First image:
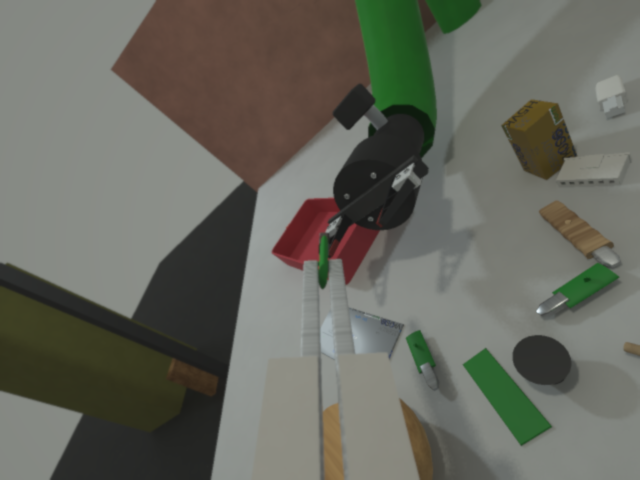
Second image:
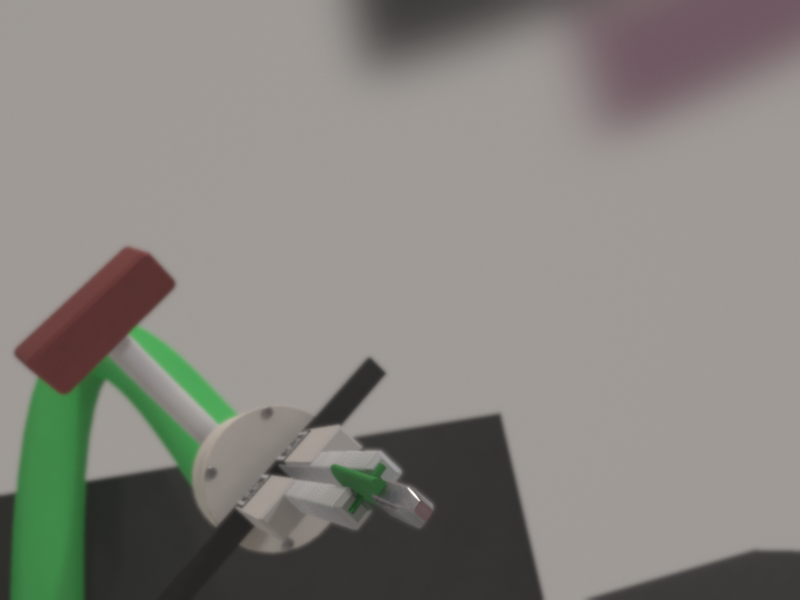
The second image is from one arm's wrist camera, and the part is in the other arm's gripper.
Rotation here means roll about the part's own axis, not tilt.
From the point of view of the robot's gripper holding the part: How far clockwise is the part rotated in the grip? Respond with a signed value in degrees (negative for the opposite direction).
4

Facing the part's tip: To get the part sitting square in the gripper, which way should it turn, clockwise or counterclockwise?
Clockwise

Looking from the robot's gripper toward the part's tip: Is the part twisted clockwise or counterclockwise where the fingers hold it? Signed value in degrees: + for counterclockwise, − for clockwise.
-4

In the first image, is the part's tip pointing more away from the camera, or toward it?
Away

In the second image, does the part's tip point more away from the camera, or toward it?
Toward
